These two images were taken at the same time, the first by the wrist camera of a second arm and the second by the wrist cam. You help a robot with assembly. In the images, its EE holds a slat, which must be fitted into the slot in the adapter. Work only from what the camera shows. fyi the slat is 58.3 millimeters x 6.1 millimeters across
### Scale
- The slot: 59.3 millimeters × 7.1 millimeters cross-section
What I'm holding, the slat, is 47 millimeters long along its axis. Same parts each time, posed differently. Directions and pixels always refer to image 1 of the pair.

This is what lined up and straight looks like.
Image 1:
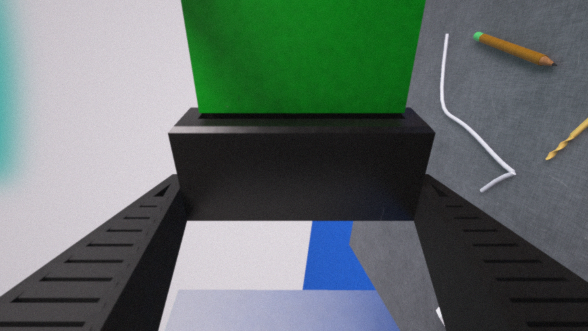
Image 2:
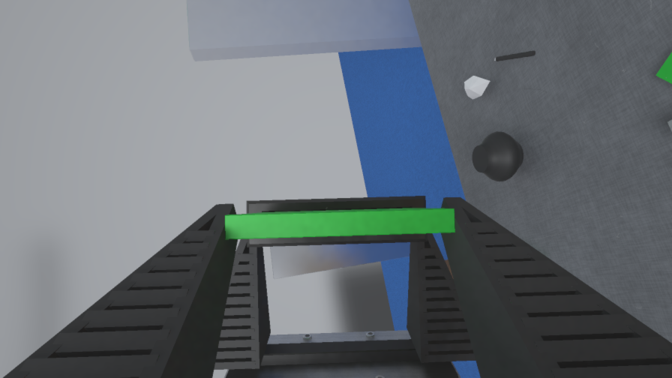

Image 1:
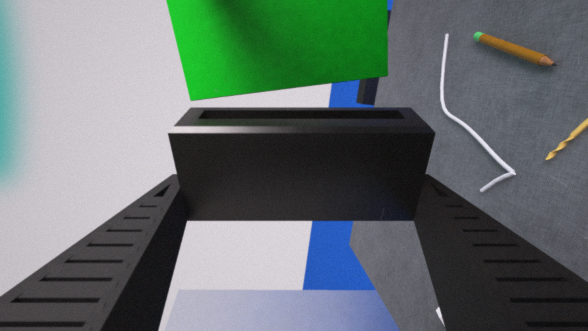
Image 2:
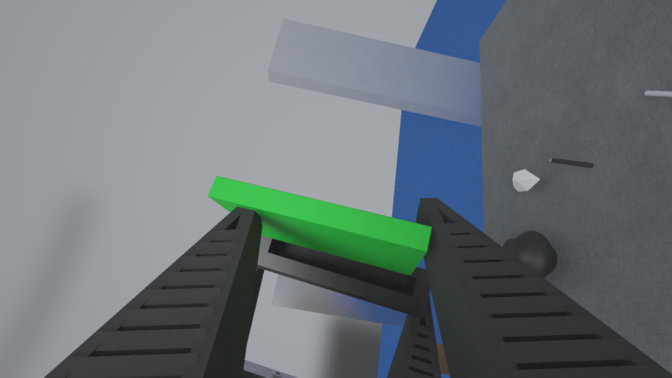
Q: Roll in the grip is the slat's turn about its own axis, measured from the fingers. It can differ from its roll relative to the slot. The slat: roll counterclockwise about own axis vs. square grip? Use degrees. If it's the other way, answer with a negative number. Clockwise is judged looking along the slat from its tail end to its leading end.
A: -18

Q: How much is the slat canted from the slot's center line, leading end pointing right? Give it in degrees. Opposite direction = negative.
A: 7

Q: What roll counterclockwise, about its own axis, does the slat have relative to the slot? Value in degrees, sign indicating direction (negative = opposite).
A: 1

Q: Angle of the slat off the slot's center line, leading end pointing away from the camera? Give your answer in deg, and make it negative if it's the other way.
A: -9

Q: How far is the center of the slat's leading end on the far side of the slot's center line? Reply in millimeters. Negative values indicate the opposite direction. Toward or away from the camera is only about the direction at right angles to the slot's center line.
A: 6.1

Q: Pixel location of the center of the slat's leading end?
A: [288, 87]

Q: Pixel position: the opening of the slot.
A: [301, 114]

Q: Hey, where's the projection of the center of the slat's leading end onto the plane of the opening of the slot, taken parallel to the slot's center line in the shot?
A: [288, 107]

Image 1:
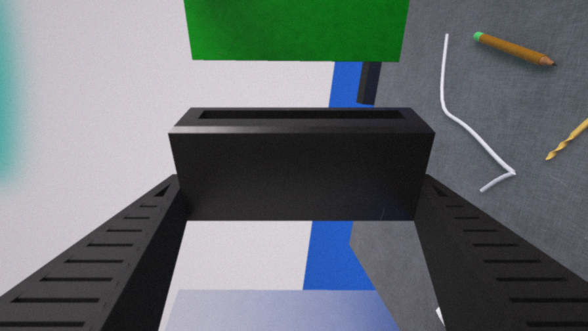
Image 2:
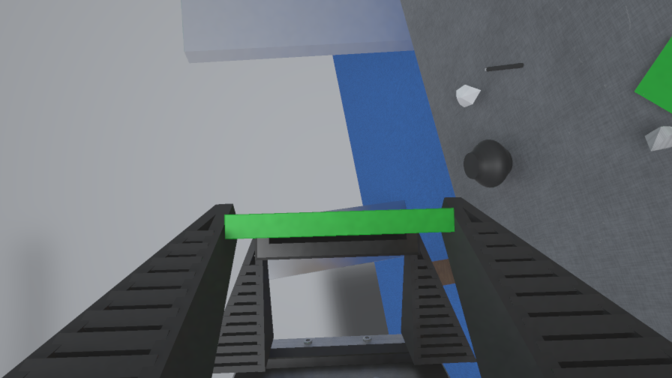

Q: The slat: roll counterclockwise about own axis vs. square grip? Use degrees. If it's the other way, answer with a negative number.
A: 0

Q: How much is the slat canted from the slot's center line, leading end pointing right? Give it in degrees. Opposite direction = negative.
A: -1

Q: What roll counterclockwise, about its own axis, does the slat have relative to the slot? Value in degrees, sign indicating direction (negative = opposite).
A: 0

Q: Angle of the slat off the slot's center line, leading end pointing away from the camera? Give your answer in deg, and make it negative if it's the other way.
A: -1

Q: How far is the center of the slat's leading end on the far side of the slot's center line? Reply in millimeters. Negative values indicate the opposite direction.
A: 6.6

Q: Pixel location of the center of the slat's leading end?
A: [295, 59]

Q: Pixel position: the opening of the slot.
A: [301, 114]

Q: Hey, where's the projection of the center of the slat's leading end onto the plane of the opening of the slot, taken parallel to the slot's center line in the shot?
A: [295, 107]

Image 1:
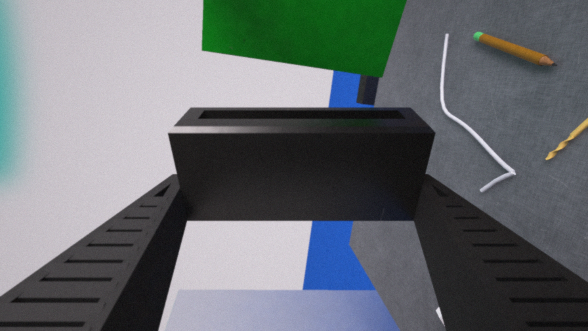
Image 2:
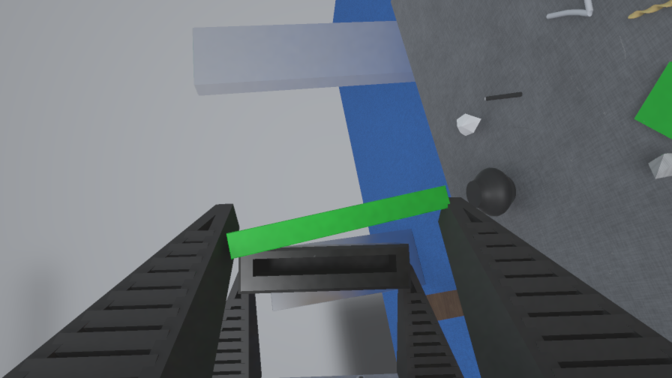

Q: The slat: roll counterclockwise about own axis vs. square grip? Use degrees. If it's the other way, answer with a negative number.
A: 11

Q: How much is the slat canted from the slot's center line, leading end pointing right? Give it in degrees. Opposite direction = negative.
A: -10

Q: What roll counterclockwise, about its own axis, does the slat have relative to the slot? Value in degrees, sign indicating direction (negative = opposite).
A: 11

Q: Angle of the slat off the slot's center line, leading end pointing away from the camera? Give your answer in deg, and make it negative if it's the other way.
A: -1

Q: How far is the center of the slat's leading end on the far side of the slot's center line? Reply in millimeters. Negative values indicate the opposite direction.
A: 15.4

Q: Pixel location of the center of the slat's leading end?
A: [297, 63]

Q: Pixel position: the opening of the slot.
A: [301, 114]

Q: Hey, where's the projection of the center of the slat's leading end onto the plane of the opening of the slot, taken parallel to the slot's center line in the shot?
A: [296, 98]

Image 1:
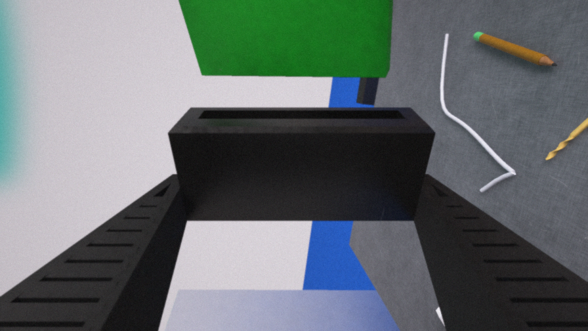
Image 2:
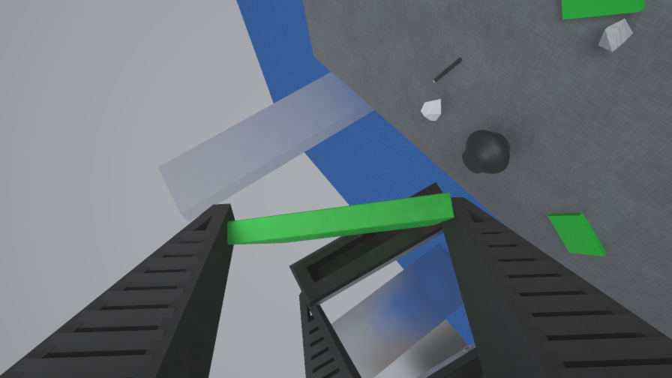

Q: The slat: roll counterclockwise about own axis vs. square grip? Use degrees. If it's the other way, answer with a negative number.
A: 5

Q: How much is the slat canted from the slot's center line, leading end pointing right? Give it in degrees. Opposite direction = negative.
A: 8

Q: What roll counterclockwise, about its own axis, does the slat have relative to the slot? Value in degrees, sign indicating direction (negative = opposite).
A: -24

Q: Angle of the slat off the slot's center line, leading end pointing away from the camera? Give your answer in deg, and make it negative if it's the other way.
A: 5

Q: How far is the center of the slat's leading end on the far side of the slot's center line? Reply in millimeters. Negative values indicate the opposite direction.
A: 6.3

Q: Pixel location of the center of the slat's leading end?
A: [286, 73]

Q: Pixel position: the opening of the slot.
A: [301, 114]

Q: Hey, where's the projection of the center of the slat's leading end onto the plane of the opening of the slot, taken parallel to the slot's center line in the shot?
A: [286, 107]

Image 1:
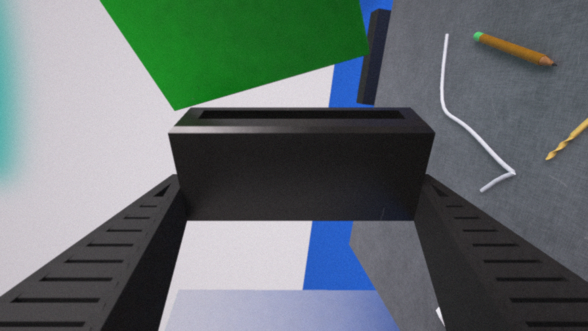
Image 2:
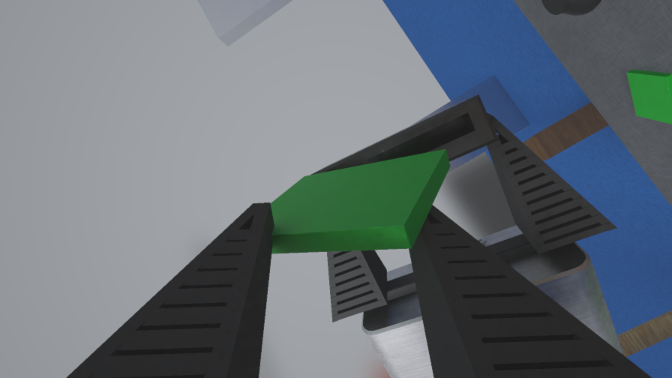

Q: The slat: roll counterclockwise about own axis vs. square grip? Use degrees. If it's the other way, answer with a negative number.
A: 21

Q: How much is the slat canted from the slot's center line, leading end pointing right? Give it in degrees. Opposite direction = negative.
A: 20

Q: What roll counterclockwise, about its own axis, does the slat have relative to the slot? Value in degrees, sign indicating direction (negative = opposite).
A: -10

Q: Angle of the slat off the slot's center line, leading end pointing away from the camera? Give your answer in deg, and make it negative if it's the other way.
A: 8

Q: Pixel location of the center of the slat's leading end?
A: [263, 81]

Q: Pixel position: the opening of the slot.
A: [301, 114]

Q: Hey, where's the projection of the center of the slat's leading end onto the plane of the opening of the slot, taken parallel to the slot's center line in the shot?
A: [264, 114]
